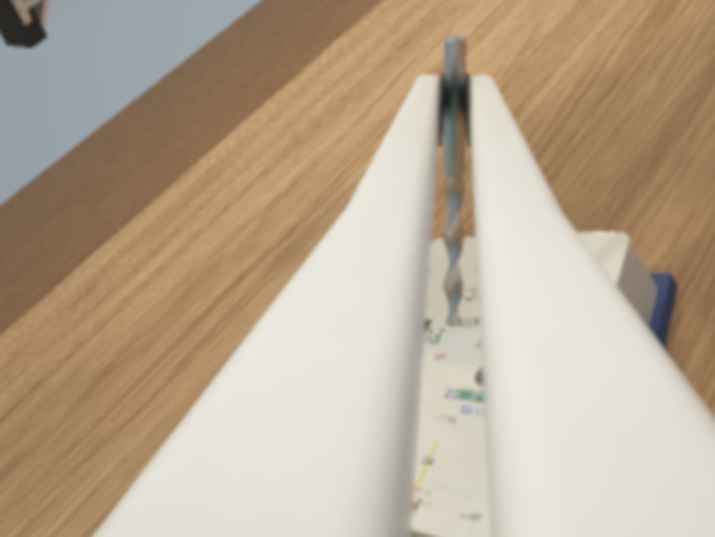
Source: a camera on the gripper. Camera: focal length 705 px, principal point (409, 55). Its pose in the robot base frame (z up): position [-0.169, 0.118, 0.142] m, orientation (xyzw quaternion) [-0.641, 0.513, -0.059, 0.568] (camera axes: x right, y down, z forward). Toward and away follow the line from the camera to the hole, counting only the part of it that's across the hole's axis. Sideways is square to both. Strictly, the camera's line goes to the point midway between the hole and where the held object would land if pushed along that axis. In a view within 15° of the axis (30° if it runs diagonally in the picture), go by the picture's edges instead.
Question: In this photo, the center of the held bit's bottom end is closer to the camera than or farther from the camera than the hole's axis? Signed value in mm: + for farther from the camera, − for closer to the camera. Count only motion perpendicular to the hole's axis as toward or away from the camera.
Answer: +3

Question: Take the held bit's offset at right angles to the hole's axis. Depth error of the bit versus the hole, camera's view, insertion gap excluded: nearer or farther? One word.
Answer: farther

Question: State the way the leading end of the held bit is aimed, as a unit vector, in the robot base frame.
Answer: [-0.41, 0.32, -0.85]

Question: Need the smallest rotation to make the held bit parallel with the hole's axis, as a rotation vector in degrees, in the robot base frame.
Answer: [-20, -24, 0]

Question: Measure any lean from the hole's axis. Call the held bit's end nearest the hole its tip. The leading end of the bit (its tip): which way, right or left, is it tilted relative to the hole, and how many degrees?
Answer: Left, 31°

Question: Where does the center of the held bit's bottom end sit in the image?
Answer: (452, 320)

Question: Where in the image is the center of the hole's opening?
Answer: (484, 375)

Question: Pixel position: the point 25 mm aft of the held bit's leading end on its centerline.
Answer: (453, 216)

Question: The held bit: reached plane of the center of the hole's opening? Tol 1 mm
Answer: No

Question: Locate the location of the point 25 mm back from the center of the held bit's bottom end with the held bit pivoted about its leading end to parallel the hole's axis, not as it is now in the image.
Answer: (394, 240)

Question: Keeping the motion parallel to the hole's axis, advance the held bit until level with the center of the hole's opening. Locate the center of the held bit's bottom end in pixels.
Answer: (484, 363)

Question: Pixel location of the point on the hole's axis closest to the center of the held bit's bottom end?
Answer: (452, 331)
